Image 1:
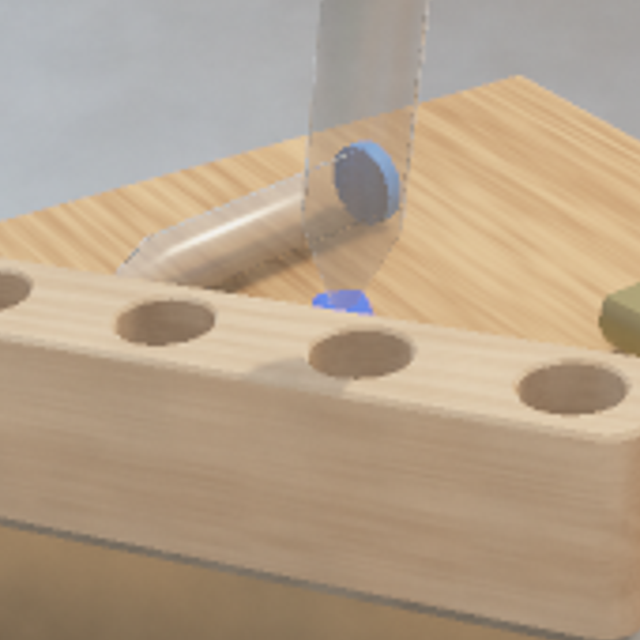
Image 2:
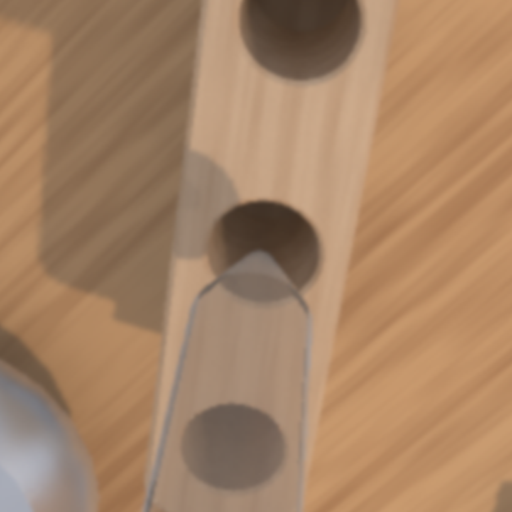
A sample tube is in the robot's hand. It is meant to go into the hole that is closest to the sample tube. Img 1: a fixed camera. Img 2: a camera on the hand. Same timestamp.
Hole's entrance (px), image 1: (360, 351)
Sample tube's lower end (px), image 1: (342, 303)
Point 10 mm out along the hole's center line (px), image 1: (358, 311)
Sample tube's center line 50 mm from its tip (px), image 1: (364, 95)
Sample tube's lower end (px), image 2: (259, 263)
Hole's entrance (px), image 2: (263, 254)
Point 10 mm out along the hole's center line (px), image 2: (261, 275)
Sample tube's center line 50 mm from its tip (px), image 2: (233, 445)
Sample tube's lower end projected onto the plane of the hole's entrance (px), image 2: (262, 238)
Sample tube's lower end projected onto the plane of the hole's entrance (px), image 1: (344, 351)

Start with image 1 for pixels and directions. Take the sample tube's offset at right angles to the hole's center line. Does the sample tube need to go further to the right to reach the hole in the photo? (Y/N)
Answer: Y

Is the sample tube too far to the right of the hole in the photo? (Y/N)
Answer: N

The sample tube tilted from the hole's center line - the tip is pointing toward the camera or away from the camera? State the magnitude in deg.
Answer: Away, 4°

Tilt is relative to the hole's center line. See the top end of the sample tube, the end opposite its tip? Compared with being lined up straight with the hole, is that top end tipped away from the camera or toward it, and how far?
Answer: Toward the camera, 4 degrees.

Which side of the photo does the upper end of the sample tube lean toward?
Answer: The right.

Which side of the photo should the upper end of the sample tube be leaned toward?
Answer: The left.

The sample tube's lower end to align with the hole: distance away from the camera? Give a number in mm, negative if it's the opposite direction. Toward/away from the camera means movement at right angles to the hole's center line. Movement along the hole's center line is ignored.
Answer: -0.7

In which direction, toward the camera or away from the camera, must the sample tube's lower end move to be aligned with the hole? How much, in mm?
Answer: Toward, 0.7 mm

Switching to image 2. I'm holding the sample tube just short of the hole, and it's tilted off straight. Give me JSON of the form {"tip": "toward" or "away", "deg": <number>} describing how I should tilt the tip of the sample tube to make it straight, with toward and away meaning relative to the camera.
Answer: {"tip": "away", "deg": 8}

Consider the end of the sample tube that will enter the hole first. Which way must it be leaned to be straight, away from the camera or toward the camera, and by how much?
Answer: Away from the camera, 8°
